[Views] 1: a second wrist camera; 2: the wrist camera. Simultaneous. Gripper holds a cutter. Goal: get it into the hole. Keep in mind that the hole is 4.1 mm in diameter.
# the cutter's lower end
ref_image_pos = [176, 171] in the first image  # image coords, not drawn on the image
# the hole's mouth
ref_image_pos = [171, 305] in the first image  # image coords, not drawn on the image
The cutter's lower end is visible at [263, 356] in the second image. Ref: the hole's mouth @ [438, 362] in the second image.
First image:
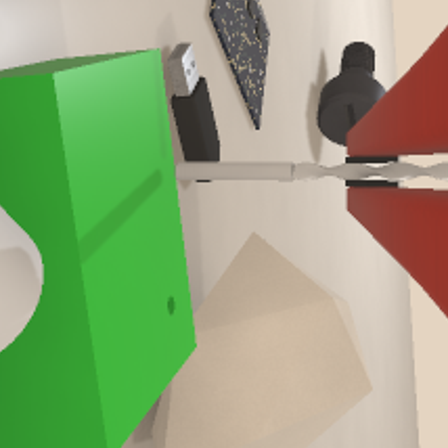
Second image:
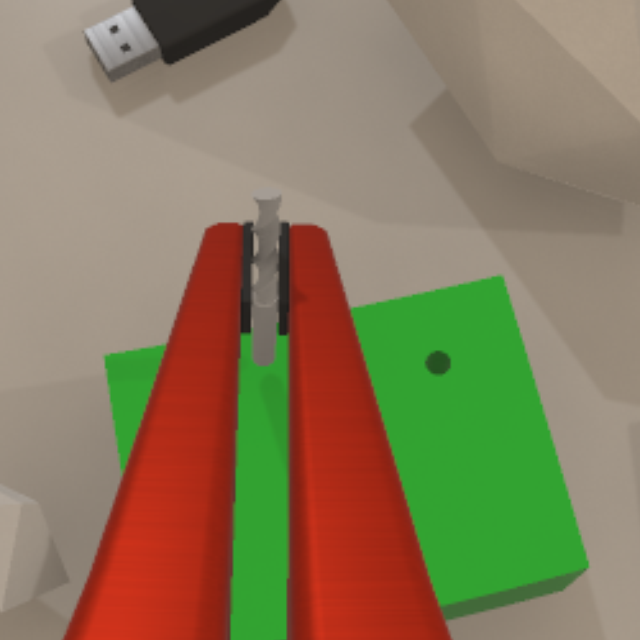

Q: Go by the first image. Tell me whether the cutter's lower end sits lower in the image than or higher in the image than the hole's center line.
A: Higher
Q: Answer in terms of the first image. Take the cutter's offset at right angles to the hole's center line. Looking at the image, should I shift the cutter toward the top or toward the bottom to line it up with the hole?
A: Shift it toward the bottom of the image.
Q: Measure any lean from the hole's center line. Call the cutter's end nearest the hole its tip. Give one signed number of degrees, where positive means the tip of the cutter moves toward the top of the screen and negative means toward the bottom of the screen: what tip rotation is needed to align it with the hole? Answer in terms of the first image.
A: -3
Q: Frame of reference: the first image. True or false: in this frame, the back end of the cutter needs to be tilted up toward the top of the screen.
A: True
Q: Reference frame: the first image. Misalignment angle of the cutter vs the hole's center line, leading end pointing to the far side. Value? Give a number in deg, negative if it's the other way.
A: -1
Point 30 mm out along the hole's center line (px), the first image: [313, 303]
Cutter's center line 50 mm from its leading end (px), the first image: [422, 171]
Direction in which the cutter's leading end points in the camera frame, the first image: [-0.96, 0.00, 0.26]
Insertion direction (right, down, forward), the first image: [-0.96, 0.06, 0.28]
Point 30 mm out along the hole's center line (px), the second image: [454, 292]
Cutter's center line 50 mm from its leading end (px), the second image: [265, 213]
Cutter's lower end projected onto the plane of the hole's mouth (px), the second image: [264, 361]
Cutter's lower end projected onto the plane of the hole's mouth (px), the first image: [165, 172]
